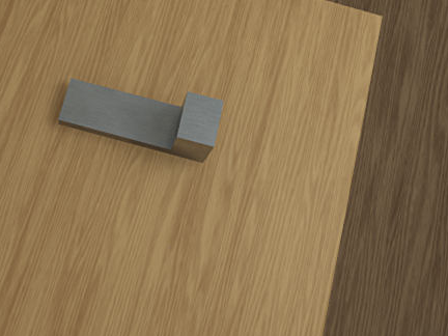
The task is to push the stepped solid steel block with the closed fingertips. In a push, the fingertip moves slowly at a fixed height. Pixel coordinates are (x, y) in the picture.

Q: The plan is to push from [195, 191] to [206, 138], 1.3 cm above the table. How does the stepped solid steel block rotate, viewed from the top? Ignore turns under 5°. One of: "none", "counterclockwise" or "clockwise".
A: counterclockwise
